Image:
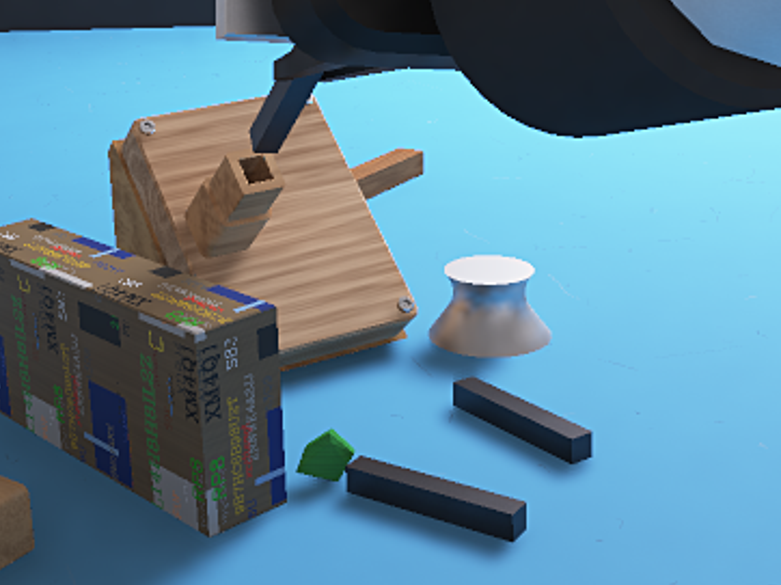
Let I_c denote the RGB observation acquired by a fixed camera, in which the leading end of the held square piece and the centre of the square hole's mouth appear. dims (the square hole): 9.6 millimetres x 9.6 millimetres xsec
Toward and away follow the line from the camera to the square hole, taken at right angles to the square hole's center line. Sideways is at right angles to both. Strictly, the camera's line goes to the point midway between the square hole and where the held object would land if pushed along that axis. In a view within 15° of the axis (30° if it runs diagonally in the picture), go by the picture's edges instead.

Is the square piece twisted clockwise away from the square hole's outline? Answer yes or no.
Yes
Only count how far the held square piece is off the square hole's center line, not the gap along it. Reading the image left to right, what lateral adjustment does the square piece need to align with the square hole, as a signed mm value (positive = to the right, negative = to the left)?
+3 mm
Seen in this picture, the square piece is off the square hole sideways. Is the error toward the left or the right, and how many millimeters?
Toward the left, 3 mm
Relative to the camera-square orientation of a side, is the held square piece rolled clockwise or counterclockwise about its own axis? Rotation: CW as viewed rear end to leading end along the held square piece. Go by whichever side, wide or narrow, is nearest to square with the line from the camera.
Counterclockwise
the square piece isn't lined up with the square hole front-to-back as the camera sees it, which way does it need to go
back, away from the camera
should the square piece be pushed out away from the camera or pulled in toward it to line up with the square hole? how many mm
pushed out away from the camera, 2 mm
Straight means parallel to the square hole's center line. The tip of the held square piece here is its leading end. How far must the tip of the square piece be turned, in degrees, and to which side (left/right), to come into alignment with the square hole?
2 degrees, left
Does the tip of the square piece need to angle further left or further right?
Further left
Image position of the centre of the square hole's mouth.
x=256, y=169
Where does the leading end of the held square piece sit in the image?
x=263, y=141
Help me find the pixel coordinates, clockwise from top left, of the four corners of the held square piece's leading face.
x=249, y=130, x=273, y=130, x=277, y=152, x=253, y=152
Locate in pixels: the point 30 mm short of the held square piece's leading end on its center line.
x=290, y=91
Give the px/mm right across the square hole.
3.0
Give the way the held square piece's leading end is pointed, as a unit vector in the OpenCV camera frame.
[-0.18, 0.49, 0.85]
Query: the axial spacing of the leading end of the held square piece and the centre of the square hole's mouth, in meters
0.018 m
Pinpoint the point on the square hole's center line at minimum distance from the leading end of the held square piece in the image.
x=273, y=142
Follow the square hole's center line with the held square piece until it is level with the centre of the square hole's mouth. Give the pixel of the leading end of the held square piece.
x=246, y=169
